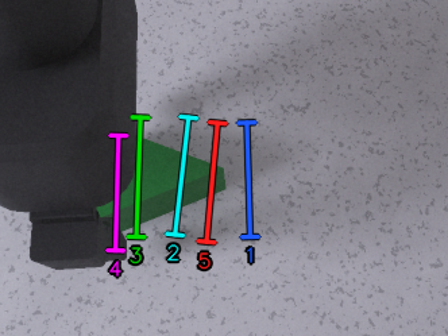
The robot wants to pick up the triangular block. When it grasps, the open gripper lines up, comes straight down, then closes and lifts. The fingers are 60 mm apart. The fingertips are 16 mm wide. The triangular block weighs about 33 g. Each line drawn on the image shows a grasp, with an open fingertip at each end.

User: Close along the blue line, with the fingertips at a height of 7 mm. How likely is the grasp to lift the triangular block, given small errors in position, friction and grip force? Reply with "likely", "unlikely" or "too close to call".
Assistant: unlikely
